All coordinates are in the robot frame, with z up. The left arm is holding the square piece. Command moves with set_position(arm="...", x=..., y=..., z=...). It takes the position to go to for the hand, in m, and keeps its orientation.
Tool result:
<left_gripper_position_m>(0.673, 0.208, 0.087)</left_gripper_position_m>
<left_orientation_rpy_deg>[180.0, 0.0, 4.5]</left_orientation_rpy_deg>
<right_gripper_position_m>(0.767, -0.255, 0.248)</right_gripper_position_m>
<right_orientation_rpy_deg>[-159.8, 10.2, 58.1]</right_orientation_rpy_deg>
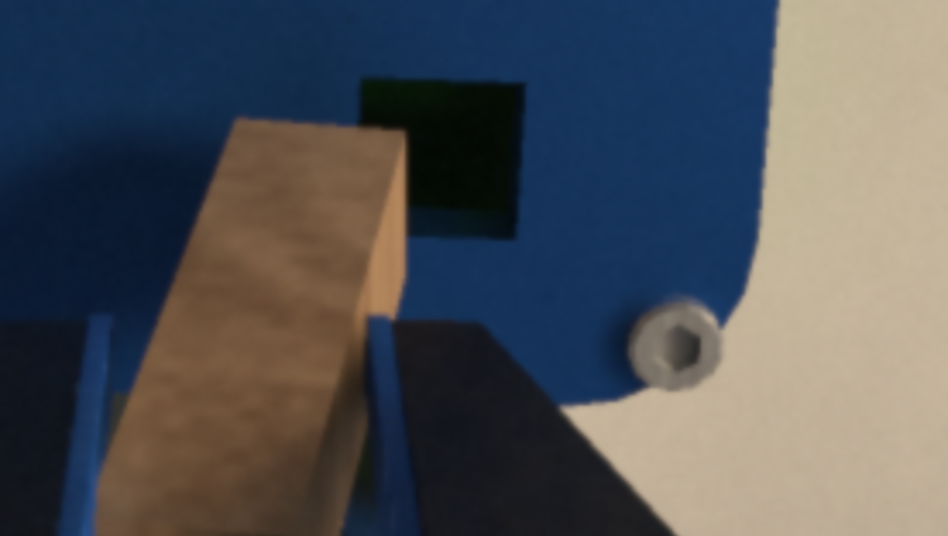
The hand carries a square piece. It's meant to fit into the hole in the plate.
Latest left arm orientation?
[180.0, 0.0, 4.5]
